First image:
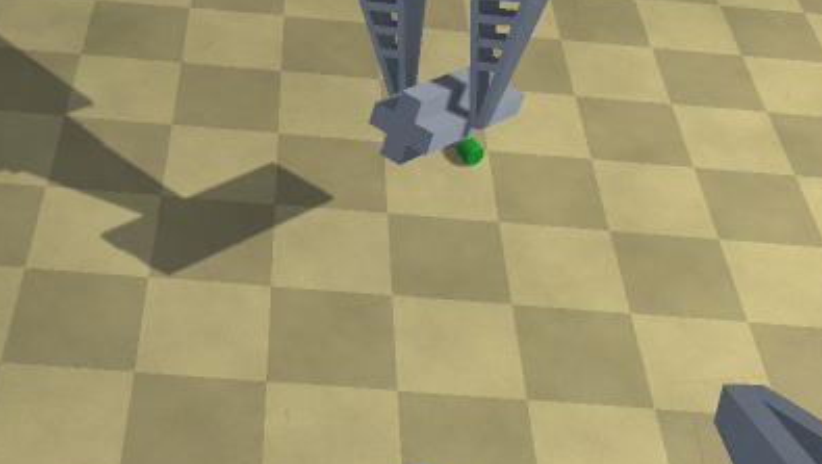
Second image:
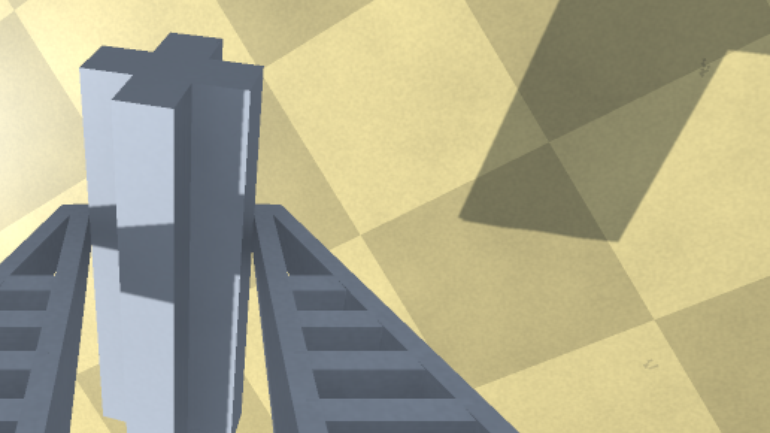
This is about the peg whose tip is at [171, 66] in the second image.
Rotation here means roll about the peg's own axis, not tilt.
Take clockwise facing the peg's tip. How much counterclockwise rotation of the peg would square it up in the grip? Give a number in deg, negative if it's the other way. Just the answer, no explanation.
17.9
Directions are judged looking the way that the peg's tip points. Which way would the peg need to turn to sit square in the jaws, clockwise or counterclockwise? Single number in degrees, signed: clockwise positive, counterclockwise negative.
17.9
